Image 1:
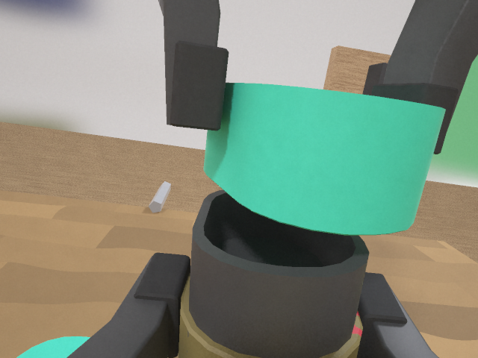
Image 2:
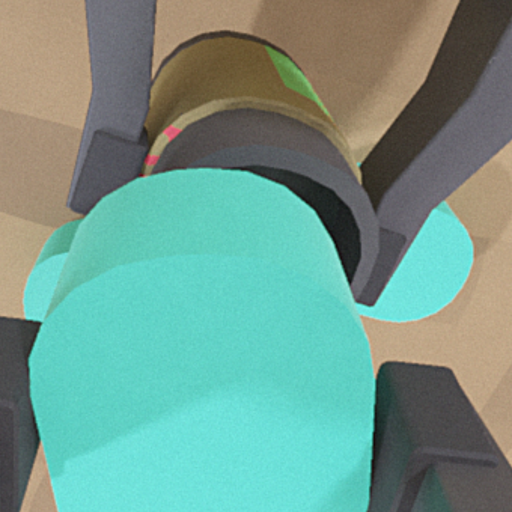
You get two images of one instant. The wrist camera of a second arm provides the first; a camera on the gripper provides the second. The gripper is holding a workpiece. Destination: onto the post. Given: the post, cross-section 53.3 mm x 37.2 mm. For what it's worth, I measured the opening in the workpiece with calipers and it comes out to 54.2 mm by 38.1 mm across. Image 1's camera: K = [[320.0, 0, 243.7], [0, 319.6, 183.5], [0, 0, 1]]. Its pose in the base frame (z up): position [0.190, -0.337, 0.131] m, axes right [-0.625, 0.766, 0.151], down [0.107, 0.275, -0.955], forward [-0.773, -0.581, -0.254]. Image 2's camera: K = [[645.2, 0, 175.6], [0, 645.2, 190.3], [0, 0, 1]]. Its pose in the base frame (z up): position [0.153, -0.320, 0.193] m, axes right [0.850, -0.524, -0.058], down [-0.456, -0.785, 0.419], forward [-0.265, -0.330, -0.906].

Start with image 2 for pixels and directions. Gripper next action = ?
Swing the workpiece's rear end 2.1 degrees to the right, pivoting on its leading end. Twist it 24.2 degrees clockwise, as seen from its rear end. Move the workpiece 0.60 cm to the right and 0.16 cm nearer to the camera. Then push it straight on.
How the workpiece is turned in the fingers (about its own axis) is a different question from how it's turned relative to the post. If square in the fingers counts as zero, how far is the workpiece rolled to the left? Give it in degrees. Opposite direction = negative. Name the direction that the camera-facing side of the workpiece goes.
11.4
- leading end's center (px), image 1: x=294, y=188
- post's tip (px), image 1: x=274, y=218
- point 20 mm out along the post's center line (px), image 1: x=284, y=136
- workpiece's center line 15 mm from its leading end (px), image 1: x=305, y=128
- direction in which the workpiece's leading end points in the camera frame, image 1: [-0.13, 0.96, 0.25]
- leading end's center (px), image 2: x=204, y=334
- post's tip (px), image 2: x=238, y=296
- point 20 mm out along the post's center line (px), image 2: x=251, y=382
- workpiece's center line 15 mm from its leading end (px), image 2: x=205, y=405
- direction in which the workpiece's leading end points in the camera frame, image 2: [0.04, -0.43, 0.90]
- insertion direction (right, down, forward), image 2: [0.00, -0.44, 0.90]
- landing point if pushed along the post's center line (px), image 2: x=203, y=308
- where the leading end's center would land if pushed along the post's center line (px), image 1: x=291, y=213
